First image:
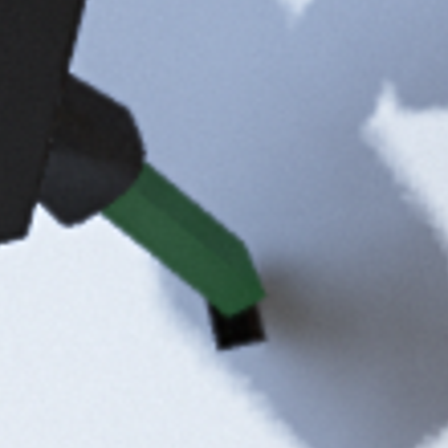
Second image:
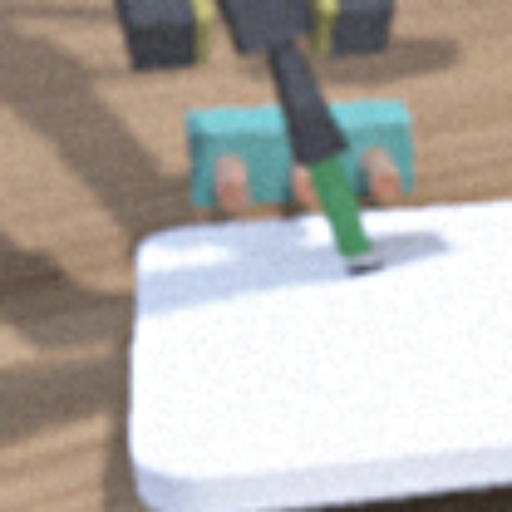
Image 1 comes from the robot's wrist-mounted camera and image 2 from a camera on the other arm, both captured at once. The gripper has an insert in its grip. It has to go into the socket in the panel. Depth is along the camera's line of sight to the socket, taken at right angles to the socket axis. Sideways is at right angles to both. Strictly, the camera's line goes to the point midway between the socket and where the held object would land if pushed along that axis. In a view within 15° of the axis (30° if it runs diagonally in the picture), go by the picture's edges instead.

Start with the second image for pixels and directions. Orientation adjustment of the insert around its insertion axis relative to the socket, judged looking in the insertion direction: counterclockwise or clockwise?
clockwise

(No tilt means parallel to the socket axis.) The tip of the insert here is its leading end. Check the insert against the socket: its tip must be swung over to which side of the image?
Left

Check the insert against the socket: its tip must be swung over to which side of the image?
Left

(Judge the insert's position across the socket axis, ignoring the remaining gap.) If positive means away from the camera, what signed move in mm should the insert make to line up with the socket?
-1.6 mm

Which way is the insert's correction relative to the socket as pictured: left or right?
Right
